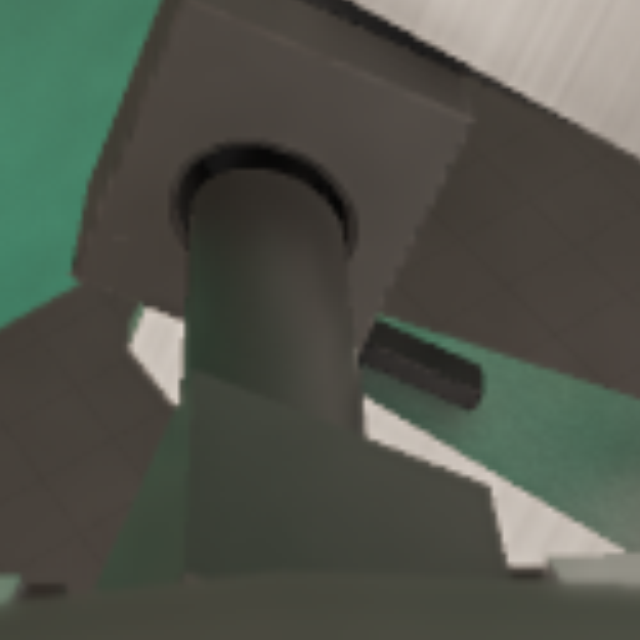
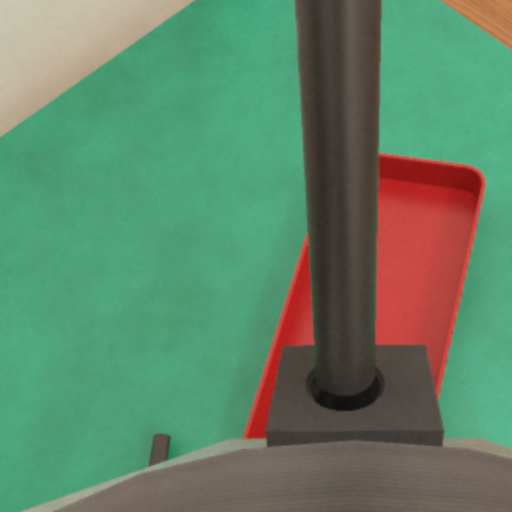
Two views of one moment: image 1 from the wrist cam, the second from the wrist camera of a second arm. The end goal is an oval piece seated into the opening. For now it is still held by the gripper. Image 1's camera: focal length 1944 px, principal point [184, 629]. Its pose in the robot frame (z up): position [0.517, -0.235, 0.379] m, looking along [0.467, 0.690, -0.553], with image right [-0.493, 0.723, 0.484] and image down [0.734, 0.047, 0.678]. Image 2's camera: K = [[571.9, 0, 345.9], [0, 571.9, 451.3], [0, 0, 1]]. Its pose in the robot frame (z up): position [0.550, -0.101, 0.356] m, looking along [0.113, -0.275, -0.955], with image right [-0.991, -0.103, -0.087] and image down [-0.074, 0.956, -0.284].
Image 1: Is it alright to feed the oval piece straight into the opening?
Yes. It's lined up and straight, so guide it straight in.
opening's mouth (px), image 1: [263, 218]
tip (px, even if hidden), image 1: [267, 223]
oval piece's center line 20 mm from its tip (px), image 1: [270, 331]
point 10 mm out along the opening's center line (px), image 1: [264, 268]
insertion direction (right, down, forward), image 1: [0.02, -0.53, 0.85]
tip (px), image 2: [345, 377]
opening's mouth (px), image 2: [345, 382]
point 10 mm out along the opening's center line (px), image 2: [344, 316]
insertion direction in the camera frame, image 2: [0.01, 0.79, 0.62]
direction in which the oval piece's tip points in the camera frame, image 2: [0.02, 0.78, 0.62]
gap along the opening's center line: 0.9 mm
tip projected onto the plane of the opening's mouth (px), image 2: [345, 383]
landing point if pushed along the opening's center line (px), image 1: [267, 219]
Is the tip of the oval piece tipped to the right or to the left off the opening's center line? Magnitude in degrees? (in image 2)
0.3° right
